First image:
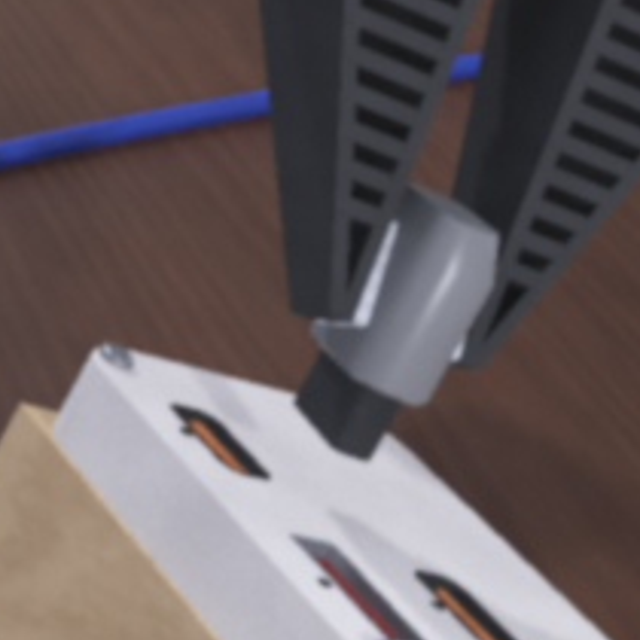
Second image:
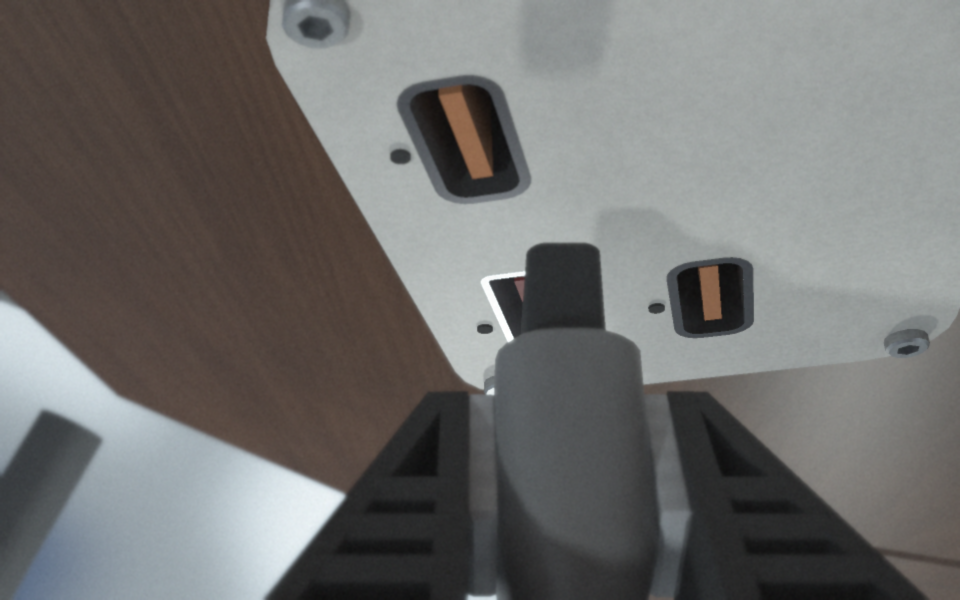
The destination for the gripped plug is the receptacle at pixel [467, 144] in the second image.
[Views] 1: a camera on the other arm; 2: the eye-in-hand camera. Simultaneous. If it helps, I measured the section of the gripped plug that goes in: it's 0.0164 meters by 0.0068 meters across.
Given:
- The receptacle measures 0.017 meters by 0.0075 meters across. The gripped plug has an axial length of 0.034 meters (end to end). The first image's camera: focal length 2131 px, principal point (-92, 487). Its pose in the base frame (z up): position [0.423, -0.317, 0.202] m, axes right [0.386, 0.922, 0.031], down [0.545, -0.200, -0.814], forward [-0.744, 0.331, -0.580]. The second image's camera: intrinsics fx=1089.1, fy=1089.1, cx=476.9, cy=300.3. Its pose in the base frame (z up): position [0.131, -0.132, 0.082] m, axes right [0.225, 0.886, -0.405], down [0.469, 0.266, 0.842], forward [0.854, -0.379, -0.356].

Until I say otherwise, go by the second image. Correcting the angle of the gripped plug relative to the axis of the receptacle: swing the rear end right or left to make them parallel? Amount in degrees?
1° right
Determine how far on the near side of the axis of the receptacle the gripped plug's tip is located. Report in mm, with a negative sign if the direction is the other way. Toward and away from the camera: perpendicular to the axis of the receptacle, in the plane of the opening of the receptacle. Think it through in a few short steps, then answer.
The second image: tip at (558, 288), receptacle at (467, 144)
The first image: tip at (329, 432), receptacle at (219, 441)
Let g be the gap along the axis, d the offset away from the second image's camera, and s the offset to the right in the second image
s ≈ 8.2 mm
In the second image it looks 14.0 mm out along the axis: 0.8 g + 0.6 d - 0.03 s = 14.0
In the first image it looks 8.5 mm out along the axis: 0.95 g - 0.25 d + 0.16 s = 8.5
Solving: g = 10.2 mm, d = 10.1 mm
Answer: -10.1
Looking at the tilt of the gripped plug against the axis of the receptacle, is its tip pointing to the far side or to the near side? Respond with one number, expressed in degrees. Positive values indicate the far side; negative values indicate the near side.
+3
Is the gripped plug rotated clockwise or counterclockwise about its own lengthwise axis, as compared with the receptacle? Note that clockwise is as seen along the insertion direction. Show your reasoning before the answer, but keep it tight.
Across its tip, its midline runs from (523, 288) to (593, 288)
Matched to the receptacle, that would run from (524, 293) to (593, 284)
So it's rolled about 13° clockwise
Answer: Clockwise
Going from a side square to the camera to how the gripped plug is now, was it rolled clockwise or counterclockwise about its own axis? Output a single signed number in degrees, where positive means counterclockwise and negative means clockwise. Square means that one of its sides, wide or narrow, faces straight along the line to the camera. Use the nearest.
-5
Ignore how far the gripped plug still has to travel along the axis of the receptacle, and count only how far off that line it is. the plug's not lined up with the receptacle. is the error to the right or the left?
to the right
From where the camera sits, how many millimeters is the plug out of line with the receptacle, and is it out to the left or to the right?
8.2 mm, to the right
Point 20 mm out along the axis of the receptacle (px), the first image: (289, 321)
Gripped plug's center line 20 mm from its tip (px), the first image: (400, 305)
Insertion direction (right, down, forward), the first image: [-0.42, 0.82, 0.38]
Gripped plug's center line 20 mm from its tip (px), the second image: (568, 482)
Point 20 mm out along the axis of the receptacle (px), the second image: (470, 334)
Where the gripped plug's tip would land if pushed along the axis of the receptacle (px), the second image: (553, 202)
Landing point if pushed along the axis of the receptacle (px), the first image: (293, 492)
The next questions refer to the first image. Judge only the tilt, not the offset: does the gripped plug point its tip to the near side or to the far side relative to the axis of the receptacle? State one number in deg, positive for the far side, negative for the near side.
-2
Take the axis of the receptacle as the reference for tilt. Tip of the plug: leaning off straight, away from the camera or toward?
Toward
